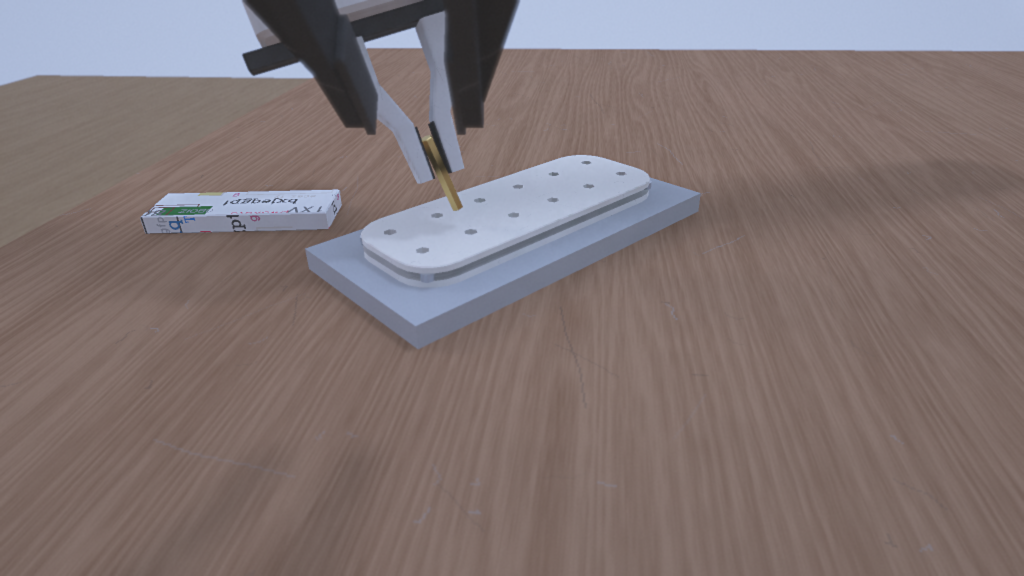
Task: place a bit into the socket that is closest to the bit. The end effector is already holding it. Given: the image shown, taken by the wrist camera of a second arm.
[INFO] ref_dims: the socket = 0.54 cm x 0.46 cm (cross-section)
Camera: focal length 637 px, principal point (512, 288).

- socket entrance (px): (470, 231)
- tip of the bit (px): (457, 208)
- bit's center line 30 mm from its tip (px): (426, 138)
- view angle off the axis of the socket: 65°
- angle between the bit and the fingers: 21°
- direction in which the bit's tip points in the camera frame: [0.33, 0.76, 0.56]
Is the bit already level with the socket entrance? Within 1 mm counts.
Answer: no
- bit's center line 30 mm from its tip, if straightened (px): (452, 130)
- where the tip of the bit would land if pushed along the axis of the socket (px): (459, 225)
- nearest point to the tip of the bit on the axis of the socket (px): (469, 213)
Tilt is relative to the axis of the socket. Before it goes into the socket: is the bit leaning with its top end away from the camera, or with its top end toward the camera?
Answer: toward
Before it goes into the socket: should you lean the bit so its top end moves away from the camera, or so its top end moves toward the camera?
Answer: away
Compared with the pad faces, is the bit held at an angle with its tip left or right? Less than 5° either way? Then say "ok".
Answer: right
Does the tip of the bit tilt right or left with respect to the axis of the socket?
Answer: right
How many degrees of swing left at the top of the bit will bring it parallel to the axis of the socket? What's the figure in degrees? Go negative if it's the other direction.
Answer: -19
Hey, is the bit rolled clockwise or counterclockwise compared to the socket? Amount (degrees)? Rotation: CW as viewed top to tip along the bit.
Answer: Hard to tell from this view: probably between 17° clockwise and 20° counterclockwise. A closer look or another angle would help.
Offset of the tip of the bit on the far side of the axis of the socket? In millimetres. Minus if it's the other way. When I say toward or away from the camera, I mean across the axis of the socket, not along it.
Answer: 6.0
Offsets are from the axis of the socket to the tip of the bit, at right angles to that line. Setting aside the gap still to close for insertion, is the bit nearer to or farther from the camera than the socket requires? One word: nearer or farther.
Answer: farther
